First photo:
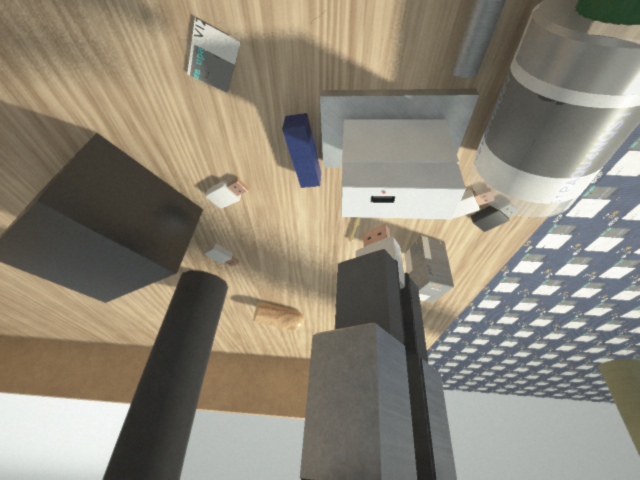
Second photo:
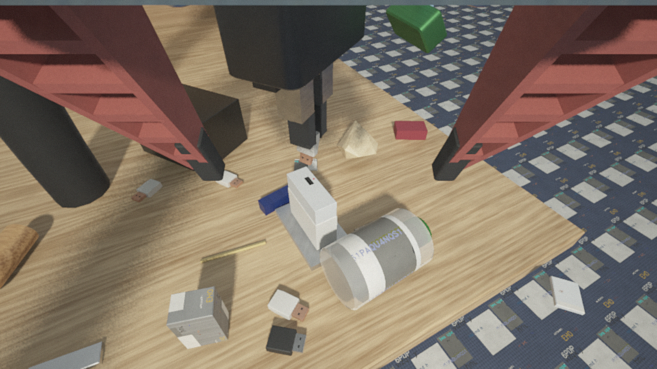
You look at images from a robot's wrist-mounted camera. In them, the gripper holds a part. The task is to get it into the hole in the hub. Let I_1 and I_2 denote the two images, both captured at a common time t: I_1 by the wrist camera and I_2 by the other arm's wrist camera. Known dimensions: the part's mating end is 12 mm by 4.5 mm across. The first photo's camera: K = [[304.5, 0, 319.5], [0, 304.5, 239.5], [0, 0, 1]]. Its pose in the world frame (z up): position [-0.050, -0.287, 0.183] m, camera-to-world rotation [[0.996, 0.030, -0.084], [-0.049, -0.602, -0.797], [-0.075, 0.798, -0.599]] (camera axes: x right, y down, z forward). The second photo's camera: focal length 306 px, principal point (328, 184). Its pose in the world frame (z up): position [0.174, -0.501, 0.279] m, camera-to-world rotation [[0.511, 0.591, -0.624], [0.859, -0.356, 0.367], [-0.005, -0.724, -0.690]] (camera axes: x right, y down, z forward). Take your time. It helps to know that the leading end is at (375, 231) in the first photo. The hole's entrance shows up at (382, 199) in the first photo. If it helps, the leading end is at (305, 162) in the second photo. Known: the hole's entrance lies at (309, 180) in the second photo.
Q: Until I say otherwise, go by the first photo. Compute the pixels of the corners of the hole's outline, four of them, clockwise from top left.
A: (370, 195), (395, 196), (394, 203), (370, 202)
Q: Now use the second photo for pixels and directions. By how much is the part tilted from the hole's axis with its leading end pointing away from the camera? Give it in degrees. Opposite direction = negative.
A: -4
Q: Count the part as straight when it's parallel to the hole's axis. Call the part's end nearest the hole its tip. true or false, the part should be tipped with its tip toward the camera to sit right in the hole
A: false
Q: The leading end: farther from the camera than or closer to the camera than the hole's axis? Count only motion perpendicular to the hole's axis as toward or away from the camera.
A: Farther
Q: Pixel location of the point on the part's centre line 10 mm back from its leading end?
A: (306, 153)
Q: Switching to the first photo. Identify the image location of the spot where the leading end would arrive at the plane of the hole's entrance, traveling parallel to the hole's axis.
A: (374, 199)
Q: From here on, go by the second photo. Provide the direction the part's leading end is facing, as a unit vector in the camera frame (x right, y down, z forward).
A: [-0.15, 0.77, 0.62]
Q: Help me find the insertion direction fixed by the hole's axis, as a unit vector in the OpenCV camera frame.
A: [0.01, 0.72, 0.69]
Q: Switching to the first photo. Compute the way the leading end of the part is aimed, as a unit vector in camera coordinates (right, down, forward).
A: [0.08, -0.68, 0.73]
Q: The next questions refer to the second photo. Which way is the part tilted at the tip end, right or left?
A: Left
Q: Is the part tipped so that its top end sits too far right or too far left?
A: right
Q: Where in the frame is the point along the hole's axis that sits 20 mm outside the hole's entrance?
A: (308, 165)
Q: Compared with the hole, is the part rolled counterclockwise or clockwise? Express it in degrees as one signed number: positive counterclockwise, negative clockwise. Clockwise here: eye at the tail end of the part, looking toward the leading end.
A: 33
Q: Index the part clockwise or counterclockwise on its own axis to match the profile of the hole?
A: Clockwise
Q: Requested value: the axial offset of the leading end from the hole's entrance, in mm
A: 21 mm
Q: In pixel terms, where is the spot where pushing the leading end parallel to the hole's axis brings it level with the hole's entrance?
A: (306, 178)
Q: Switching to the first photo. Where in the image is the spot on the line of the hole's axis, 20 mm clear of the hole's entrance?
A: (384, 229)
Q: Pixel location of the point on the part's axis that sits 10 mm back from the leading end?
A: (377, 245)
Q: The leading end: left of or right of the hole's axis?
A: Left
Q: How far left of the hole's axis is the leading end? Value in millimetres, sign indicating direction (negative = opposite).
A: 4
